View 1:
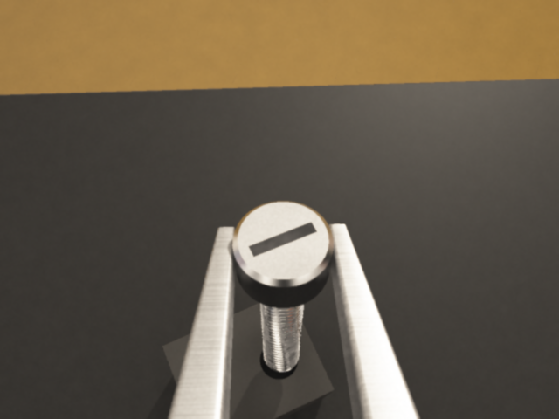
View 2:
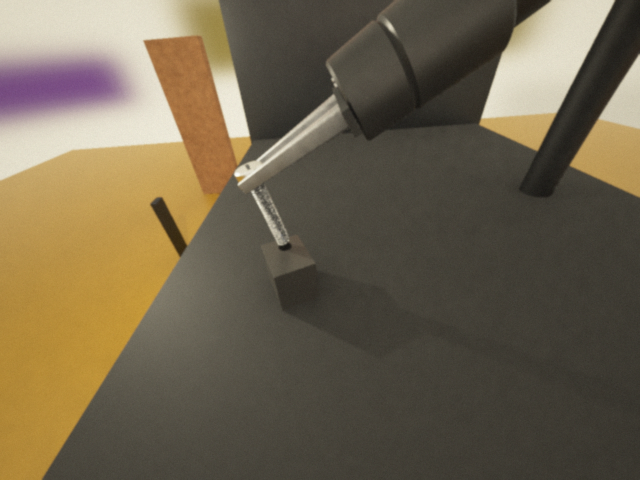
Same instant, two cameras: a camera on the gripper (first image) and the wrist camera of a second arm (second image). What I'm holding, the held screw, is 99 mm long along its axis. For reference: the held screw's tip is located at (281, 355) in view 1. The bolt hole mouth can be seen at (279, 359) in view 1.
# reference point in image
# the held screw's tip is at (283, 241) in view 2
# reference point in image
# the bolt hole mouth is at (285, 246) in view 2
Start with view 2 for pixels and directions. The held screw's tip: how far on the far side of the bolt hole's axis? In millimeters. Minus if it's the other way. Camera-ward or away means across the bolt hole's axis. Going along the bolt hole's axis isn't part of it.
1.1
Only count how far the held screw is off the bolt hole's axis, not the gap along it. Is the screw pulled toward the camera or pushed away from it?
pushed
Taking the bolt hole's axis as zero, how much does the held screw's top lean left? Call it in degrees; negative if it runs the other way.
12
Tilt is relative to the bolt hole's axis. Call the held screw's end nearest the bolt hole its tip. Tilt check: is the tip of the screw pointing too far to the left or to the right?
right
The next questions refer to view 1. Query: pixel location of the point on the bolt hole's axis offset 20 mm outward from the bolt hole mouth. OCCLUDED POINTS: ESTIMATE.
(279, 353)
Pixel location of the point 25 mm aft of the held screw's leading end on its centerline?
(281, 333)
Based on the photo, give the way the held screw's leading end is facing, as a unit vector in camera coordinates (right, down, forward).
[0.01, 0.55, 0.83]
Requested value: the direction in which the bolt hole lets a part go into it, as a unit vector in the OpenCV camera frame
[-0.01, 0.36, 0.93]
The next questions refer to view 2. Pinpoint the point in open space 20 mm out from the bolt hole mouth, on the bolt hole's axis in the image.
(282, 233)
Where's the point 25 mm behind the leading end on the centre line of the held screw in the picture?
(276, 225)
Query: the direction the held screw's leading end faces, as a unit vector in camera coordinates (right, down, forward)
[0.28, 0.74, 0.62]
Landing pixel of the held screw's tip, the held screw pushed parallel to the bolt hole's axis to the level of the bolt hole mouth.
(284, 246)
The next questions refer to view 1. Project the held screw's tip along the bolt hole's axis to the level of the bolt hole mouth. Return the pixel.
(280, 357)
